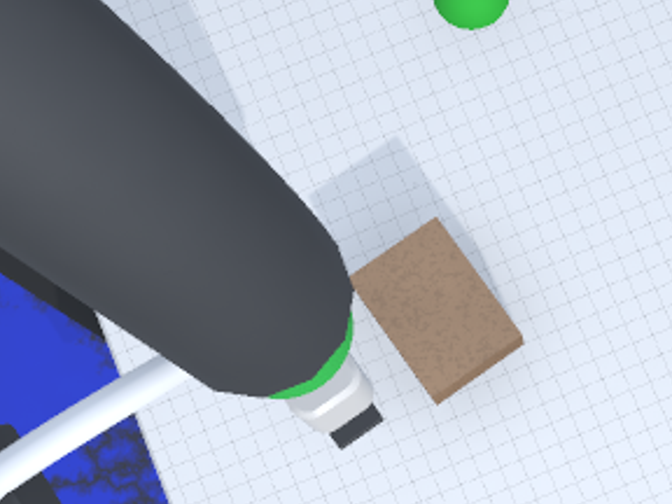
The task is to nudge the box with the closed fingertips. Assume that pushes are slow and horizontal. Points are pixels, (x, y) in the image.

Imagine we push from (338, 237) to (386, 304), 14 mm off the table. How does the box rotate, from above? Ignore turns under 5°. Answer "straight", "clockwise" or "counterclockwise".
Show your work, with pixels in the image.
In the image, it goes mostly down.
The center of mass is at (436, 311).
The push's line passes left of the center of mass.
Pushing down, left of the center of mass, turns it counterclockwise.
Answer: counterclockwise
